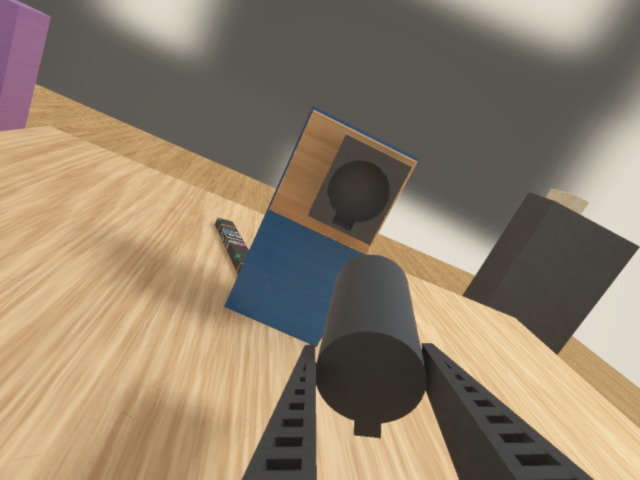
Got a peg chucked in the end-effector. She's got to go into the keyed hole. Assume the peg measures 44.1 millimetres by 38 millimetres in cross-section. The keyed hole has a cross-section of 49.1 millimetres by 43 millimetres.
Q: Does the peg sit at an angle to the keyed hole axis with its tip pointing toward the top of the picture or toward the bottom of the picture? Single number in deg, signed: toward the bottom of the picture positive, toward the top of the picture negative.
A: -3
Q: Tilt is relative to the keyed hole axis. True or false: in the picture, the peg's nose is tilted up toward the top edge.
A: True
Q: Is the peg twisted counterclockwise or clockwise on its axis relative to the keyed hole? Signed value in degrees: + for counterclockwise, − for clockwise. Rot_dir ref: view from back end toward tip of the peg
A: +26
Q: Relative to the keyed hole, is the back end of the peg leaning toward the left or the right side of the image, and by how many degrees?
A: Toward the left side, 6 degrees
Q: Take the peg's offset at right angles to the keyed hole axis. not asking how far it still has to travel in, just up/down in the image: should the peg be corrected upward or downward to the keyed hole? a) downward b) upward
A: b
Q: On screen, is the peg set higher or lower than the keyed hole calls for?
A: lower
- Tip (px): [371, 288]
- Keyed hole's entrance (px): [358, 192]
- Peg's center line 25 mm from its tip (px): [370, 312]
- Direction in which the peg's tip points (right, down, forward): [0.14, -0.32, 0.94]
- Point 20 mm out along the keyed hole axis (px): [360, 197]
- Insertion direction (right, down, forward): [0.03, -0.28, 0.96]
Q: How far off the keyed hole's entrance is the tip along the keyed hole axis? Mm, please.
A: Unclear when looking along the axis: roughly 63 to 90 mm. A side view would help.
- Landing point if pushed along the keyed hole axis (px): [360, 245]
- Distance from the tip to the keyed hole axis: 38.7 mm
